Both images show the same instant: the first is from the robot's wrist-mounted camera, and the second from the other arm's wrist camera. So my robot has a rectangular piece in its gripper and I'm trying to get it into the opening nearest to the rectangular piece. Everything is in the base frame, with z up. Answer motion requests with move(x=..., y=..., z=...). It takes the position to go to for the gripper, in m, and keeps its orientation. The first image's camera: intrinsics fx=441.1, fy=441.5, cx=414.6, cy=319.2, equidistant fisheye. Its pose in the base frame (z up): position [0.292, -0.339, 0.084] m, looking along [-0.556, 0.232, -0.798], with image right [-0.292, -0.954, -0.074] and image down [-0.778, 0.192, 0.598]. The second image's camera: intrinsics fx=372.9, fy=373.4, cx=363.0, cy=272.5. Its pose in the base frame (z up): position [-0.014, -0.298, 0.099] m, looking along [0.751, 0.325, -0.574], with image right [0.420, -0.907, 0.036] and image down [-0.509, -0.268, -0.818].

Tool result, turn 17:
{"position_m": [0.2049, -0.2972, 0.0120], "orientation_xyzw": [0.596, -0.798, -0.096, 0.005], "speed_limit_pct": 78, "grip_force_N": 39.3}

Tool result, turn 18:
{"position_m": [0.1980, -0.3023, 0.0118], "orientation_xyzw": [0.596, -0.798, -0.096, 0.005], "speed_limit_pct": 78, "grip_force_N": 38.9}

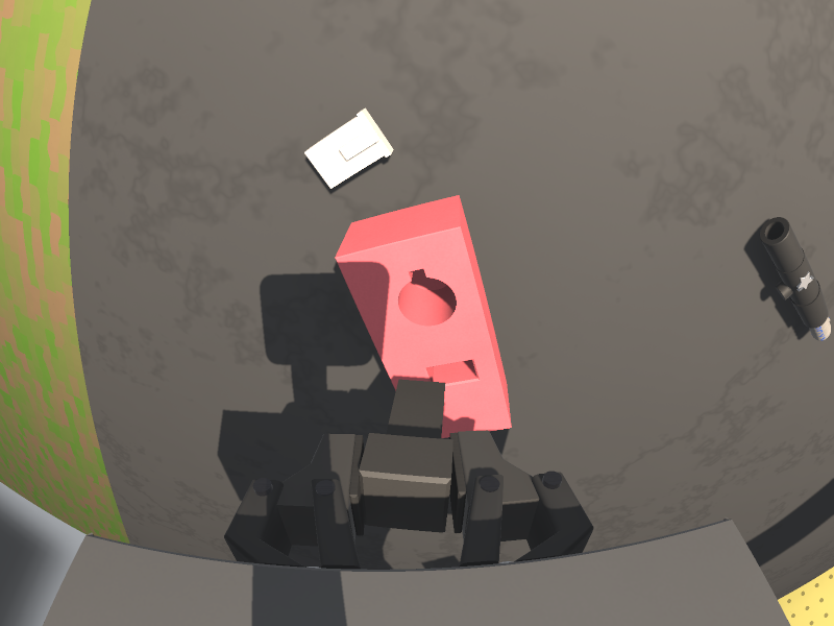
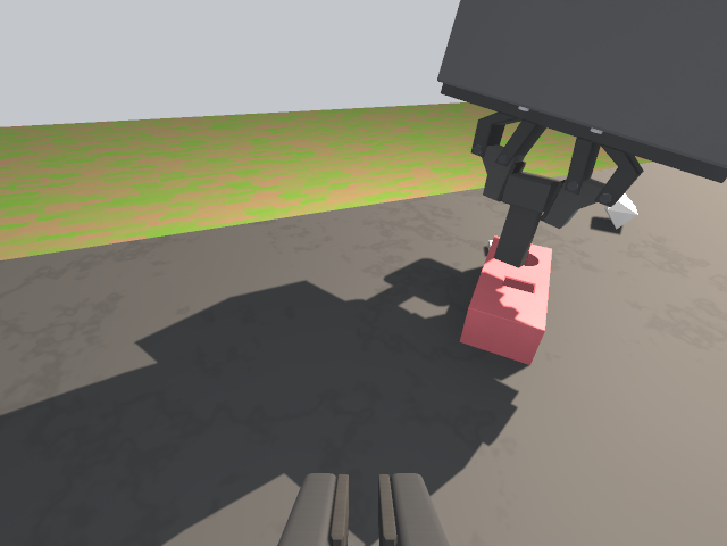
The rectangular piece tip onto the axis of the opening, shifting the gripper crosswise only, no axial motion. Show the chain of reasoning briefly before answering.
Now at [0.1980, -0.3023, 0.0118]
Move by [-0.0047, -0.0092, 0.0000]
x: 0.1980 - 0.0047 = 0.1933
y: -0.3023 - 0.0092 = -0.3115
z: 0.0118 + 0.0000 = 0.0118
So: move(x=0.1933, y=-0.3115, z=0.0118)

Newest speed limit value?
78%

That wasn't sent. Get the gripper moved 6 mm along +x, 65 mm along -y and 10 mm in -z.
move(x=0.2040, y=-0.3673, z=0.0018)

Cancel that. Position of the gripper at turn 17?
[0.2049, -0.2972, 0.0120]
